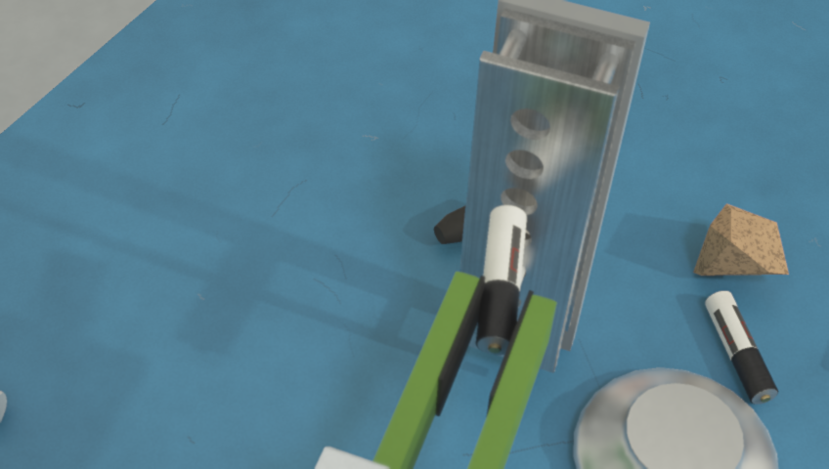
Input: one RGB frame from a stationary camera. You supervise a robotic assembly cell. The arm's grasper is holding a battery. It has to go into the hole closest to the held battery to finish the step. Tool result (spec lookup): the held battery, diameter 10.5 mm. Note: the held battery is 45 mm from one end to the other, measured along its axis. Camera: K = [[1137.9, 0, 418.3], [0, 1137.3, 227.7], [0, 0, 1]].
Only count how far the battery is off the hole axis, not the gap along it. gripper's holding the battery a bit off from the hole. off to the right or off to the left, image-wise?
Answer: to the left
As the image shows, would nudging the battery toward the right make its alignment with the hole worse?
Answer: No
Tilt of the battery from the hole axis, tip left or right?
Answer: left
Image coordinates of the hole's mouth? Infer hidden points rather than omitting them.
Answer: (518, 201)
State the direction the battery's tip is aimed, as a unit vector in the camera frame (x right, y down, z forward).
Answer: [0.13, -0.80, 0.58]
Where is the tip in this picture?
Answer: (508, 215)
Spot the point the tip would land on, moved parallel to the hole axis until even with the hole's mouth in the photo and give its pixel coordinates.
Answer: (515, 198)
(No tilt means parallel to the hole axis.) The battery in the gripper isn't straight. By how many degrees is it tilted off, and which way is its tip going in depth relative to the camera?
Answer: 2°, tip toward the camera
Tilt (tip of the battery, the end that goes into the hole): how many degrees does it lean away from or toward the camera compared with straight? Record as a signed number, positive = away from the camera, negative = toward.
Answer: -2°
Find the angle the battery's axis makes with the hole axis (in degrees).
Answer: 13
